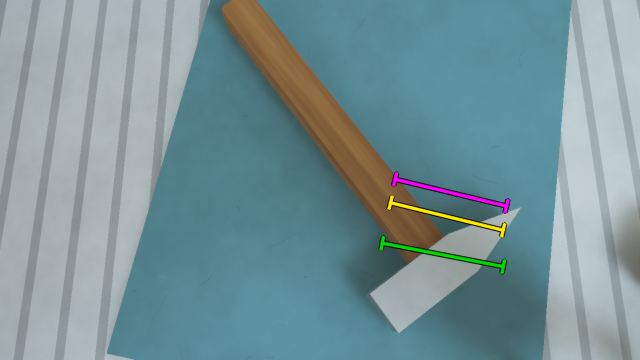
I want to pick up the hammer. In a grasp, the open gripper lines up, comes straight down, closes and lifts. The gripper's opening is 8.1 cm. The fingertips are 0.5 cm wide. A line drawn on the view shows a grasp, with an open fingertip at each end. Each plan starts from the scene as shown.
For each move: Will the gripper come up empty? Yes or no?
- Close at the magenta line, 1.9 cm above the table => Yes
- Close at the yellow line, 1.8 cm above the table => Yes
